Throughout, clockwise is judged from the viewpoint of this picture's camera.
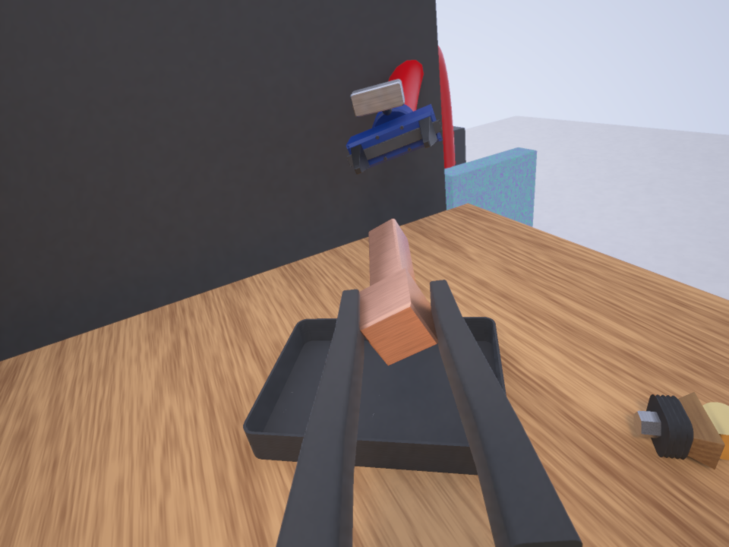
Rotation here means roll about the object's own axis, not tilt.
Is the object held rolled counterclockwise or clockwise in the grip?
Counterclockwise
